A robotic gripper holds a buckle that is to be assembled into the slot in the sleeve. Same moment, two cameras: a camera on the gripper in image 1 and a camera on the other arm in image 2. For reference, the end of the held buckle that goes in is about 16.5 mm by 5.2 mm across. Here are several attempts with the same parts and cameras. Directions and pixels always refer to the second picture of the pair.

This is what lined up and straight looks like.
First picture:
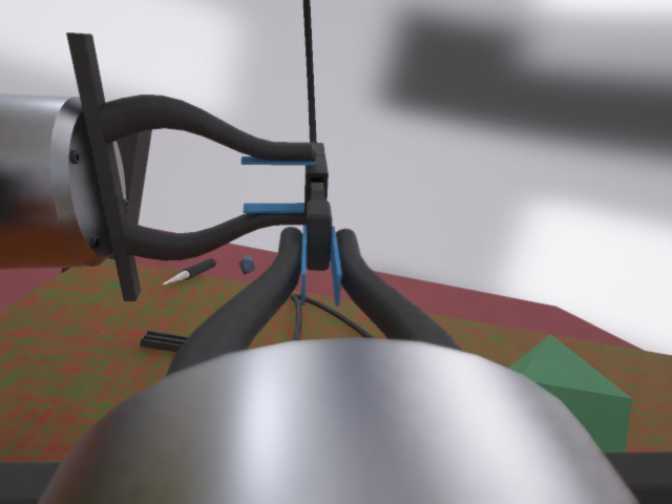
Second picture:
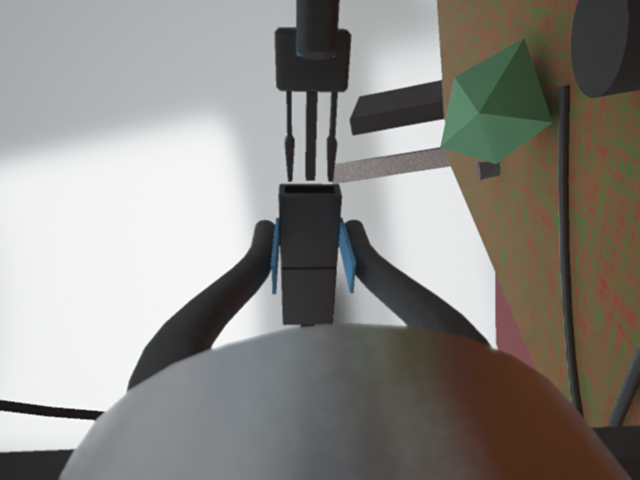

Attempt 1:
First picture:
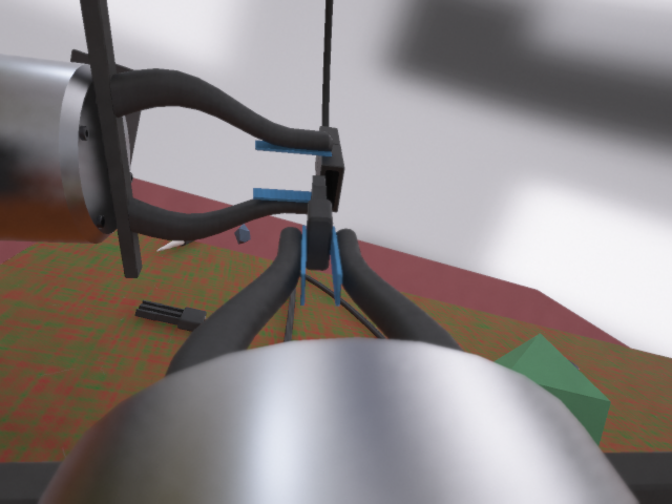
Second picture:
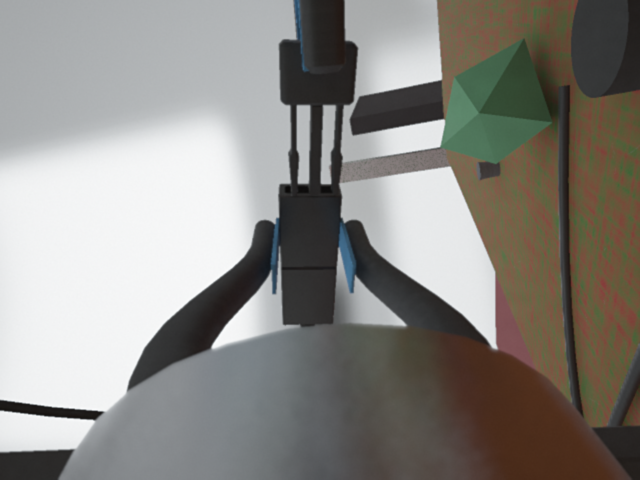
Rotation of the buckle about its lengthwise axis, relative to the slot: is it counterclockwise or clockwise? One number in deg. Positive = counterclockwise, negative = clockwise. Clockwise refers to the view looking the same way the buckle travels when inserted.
3
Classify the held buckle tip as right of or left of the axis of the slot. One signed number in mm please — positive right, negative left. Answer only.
1.5
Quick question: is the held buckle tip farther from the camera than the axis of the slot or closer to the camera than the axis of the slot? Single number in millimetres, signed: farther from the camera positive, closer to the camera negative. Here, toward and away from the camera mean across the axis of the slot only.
-5.0
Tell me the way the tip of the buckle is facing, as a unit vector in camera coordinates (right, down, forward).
[-0.03, 0.83, 0.55]

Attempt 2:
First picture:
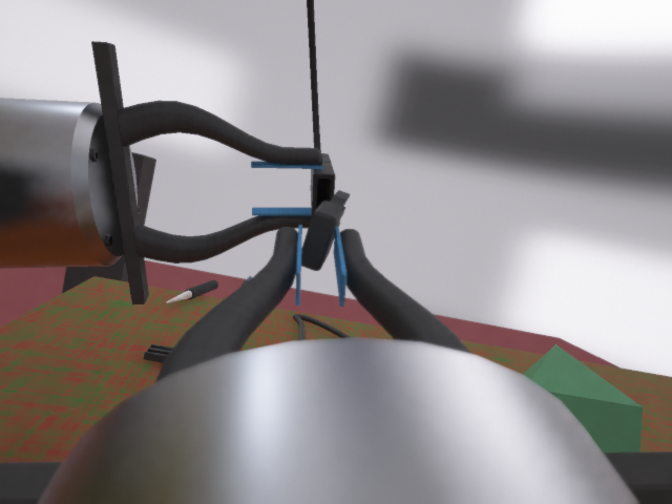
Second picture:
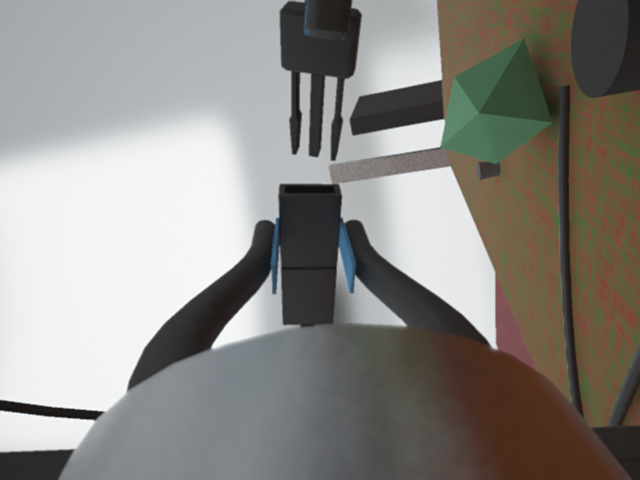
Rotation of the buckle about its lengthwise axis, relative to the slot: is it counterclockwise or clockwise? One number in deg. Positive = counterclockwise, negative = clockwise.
-14
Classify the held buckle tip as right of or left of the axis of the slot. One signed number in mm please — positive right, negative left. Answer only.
1.4
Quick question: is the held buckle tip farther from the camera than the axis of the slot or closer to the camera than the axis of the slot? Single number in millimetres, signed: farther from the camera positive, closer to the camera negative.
6.5
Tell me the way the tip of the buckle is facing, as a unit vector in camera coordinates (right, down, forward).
[-0.05, 0.67, 0.74]

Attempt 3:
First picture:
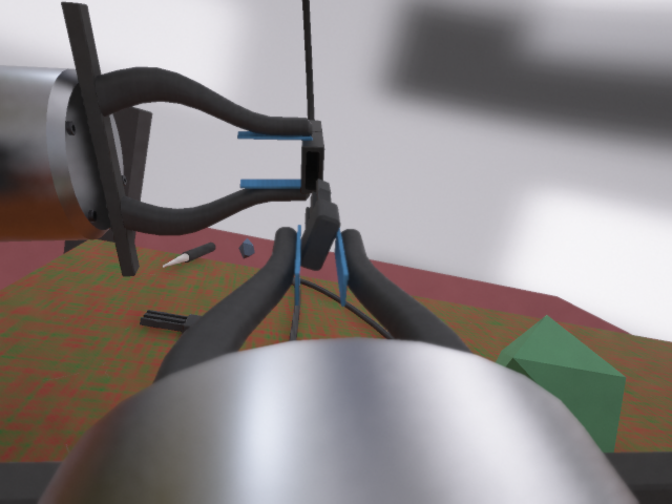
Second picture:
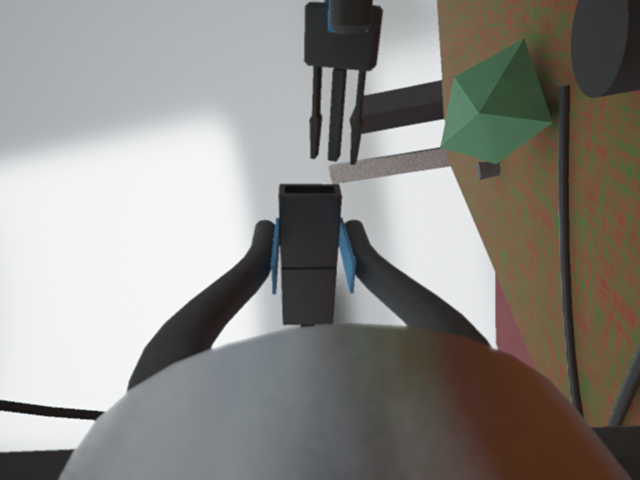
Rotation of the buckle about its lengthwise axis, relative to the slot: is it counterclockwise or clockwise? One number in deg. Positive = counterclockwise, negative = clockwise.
-19
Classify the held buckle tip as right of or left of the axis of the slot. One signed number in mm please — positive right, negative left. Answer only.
7.6
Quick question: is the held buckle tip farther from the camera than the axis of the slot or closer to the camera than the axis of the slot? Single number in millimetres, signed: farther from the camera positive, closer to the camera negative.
2.9
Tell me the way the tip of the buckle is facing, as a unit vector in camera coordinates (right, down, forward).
[-0.04, 0.83, 0.55]

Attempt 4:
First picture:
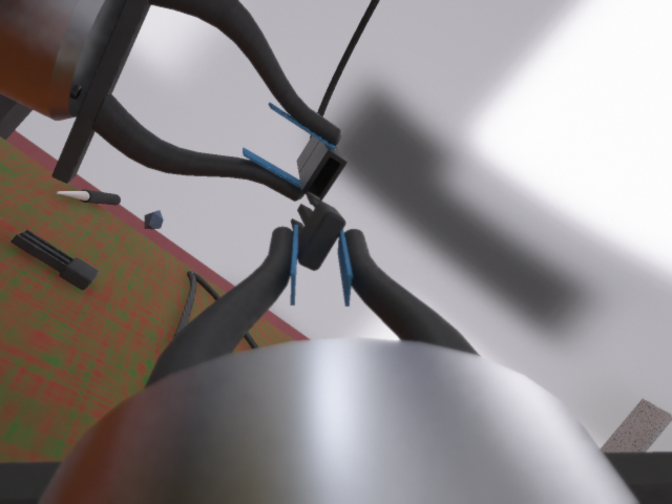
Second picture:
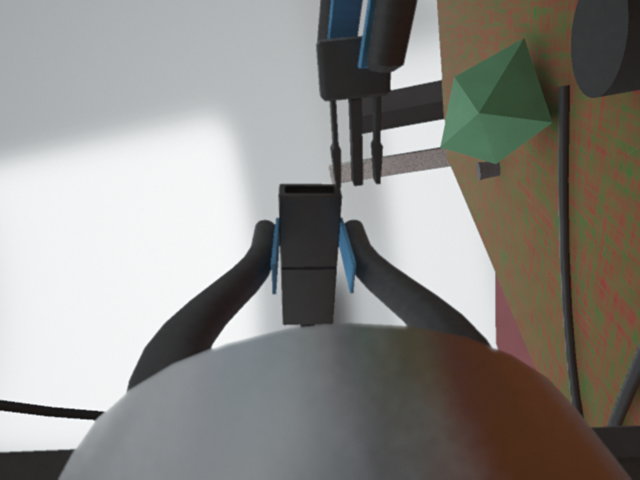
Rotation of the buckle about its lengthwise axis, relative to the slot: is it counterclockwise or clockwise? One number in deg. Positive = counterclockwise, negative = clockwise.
2
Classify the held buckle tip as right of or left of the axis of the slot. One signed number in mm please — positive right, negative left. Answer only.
15.7
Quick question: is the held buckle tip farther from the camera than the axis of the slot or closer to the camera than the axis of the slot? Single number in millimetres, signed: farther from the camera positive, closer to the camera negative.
1.5
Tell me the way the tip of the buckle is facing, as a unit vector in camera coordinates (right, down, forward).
[0.08, 0.84, 0.53]
